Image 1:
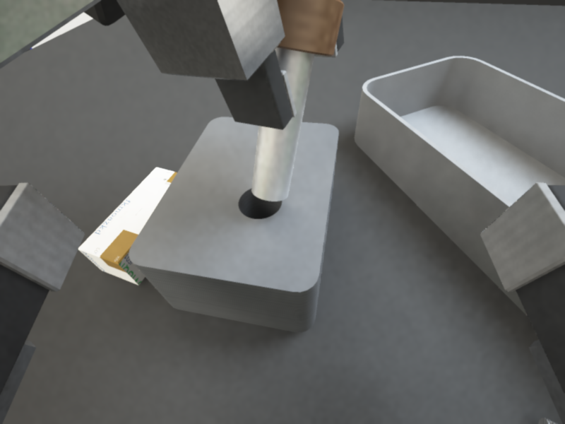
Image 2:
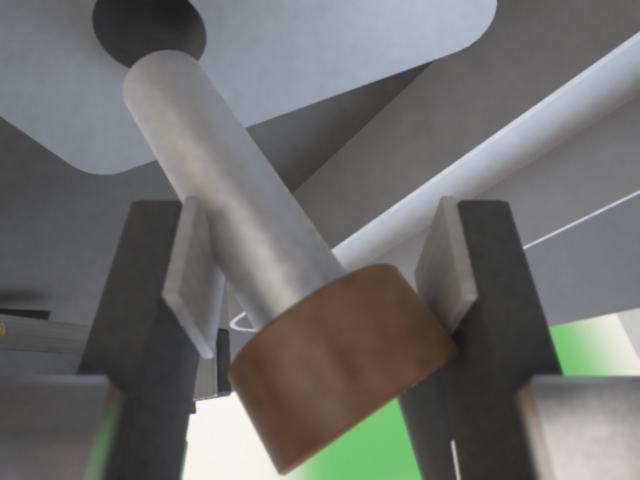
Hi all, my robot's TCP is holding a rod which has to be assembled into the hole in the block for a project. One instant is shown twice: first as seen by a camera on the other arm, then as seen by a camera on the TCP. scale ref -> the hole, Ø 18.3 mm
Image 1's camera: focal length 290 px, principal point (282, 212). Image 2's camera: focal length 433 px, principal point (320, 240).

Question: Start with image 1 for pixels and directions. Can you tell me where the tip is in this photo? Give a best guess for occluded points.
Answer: (269, 192)
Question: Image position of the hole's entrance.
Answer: (260, 201)
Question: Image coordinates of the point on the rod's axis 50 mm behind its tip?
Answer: (291, 46)
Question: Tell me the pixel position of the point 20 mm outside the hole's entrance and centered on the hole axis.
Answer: (253, 165)
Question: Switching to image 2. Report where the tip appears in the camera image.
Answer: (165, 87)
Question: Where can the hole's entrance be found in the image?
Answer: (151, 33)
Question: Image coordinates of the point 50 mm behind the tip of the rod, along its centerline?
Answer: (318, 327)
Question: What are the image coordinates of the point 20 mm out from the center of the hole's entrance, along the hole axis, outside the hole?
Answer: (150, 120)
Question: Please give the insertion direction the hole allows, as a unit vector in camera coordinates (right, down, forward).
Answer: [-0.16, -0.87, 0.46]
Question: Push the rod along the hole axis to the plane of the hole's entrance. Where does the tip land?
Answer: (165, 57)
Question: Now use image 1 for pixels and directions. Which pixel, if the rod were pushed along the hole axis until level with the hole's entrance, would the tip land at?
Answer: (271, 205)
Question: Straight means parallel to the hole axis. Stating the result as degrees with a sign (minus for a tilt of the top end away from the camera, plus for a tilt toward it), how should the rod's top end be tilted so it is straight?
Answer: +18°
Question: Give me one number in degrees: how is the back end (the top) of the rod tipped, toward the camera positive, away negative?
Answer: -18°
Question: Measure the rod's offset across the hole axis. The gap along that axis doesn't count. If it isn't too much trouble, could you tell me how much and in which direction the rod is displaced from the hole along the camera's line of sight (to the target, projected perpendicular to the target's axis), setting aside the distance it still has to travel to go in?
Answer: 2.6 mm toward the camera
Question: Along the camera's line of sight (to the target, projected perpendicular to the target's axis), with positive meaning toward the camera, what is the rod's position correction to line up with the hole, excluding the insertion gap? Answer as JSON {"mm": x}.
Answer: {"mm": -2.6}
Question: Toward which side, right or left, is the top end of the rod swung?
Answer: right
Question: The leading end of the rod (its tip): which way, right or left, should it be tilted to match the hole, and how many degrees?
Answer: Right, 15°
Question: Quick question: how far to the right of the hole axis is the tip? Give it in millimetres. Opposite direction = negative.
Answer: 4.5
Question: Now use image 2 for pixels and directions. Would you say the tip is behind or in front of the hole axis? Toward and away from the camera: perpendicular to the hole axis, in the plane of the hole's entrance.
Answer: behind
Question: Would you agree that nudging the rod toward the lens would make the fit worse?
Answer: No
